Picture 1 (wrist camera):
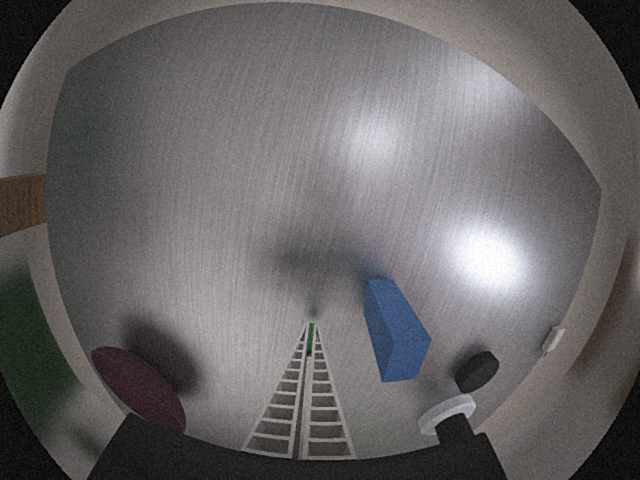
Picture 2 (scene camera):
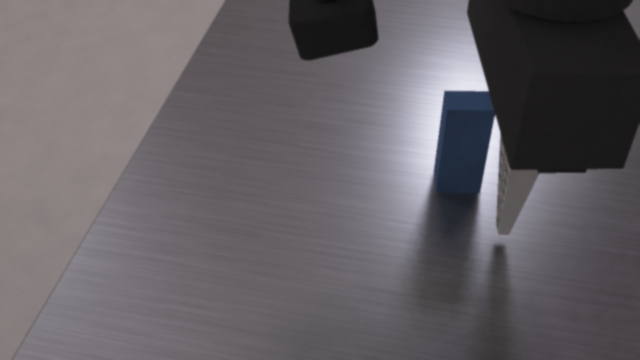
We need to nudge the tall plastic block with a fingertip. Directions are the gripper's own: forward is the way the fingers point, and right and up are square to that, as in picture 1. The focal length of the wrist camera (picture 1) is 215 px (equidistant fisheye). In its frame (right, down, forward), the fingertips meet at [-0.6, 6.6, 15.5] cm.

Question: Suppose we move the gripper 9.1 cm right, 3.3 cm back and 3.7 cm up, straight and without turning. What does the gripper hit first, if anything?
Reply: The tall plastic block

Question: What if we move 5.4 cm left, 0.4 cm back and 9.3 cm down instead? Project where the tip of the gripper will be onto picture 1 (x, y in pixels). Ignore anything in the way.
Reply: [262, 392]

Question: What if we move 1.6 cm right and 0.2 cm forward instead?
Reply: [332, 324]

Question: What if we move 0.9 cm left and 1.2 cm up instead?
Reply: [299, 313]

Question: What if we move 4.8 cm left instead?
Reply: [251, 322]
